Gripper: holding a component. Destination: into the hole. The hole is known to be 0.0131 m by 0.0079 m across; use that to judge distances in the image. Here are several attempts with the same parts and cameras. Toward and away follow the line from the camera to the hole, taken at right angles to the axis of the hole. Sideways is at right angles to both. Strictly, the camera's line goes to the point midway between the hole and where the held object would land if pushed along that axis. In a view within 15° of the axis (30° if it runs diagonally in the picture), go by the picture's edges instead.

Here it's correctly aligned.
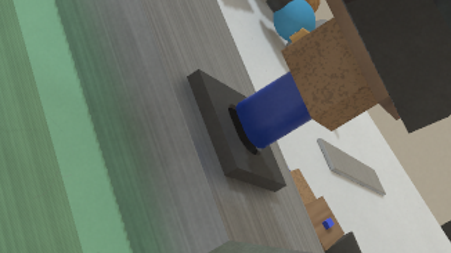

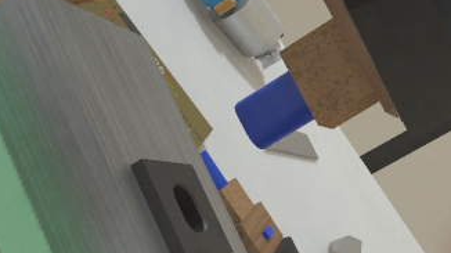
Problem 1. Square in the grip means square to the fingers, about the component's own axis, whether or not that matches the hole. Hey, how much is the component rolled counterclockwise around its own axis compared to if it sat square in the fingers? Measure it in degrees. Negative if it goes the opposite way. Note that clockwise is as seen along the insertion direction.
+13
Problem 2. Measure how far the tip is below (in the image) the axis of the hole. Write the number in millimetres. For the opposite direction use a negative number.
-9.8
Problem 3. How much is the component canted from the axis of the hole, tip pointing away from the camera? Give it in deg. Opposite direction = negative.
+2
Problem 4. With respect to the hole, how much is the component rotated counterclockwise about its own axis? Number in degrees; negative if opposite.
+2
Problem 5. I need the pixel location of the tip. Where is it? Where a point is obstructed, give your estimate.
(249, 127)
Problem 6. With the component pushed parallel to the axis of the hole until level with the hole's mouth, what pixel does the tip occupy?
(164, 176)

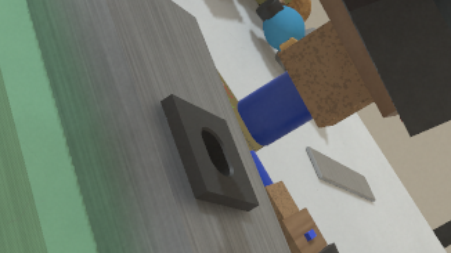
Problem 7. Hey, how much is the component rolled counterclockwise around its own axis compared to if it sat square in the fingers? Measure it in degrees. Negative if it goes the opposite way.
+20
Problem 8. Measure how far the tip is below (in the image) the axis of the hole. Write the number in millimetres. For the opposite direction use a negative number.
-1.3
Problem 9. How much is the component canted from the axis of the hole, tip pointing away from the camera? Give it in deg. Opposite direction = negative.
+5
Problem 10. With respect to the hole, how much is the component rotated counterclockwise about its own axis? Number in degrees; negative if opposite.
+20
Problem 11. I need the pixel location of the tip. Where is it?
(252, 124)
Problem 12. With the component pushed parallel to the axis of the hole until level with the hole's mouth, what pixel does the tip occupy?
(216, 146)

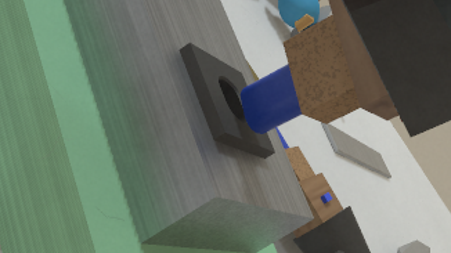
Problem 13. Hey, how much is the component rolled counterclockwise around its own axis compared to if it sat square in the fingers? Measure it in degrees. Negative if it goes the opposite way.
0
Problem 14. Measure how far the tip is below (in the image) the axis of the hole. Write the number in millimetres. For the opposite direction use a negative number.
+4.8
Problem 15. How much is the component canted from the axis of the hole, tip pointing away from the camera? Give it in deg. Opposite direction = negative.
+10
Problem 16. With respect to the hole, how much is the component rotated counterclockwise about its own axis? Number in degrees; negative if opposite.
0
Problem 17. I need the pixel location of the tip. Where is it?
(252, 111)
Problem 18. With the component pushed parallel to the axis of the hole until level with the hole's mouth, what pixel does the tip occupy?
(242, 118)

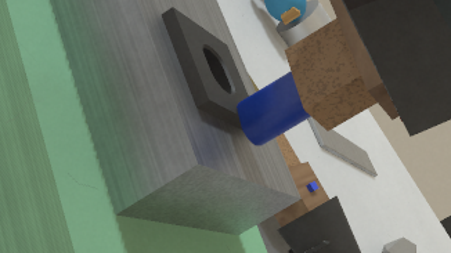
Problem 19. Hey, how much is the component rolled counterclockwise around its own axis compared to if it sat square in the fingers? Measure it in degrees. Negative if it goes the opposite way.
-13
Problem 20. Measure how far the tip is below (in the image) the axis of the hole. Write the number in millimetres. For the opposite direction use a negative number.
+14.3
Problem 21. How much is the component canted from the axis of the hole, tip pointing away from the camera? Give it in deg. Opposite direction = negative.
+1
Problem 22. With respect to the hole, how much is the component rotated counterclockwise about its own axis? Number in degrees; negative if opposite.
-13
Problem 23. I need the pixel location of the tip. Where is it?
(248, 124)
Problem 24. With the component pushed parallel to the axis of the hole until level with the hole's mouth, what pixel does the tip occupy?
(247, 125)

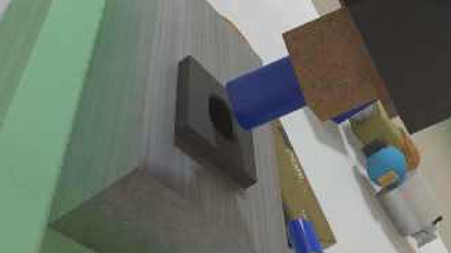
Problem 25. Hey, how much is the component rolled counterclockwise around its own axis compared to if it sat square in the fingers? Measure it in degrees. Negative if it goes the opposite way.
0
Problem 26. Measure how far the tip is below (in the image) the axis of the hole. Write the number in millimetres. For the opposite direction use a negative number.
-0.3
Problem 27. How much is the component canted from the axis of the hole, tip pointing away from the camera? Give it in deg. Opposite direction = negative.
-5
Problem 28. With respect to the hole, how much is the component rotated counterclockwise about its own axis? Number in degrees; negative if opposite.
+26
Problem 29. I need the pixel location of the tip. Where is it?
(236, 106)
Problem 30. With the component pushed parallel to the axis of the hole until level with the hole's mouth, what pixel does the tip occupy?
(224, 114)

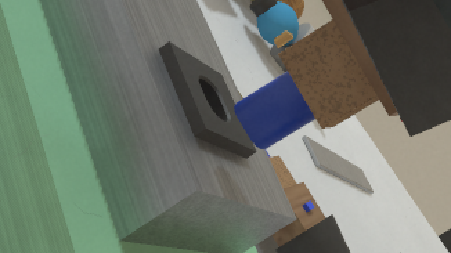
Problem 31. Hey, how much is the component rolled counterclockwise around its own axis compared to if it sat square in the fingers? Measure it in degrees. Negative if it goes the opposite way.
+21
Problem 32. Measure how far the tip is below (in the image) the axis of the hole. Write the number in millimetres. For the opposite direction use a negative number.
+10.1
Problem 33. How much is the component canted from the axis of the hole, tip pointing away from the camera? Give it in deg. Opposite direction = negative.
+1
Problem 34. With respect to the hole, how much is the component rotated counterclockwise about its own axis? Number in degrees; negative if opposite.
+22
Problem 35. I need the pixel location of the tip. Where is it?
(249, 127)
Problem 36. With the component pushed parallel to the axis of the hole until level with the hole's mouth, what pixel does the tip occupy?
(227, 142)

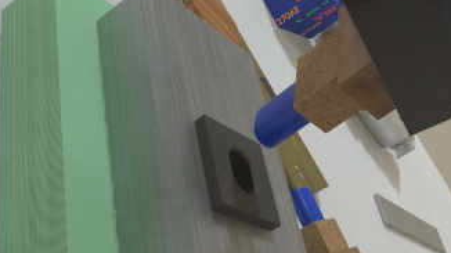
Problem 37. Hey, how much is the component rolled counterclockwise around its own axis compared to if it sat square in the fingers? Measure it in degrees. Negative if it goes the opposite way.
-30
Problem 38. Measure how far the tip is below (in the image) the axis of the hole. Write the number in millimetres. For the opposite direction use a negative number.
-5.8
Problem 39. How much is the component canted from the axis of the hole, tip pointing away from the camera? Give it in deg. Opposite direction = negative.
+9
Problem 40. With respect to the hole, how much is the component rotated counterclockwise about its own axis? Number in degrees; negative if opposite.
-19
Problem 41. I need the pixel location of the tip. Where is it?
(265, 128)
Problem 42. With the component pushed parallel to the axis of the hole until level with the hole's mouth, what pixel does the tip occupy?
(235, 148)
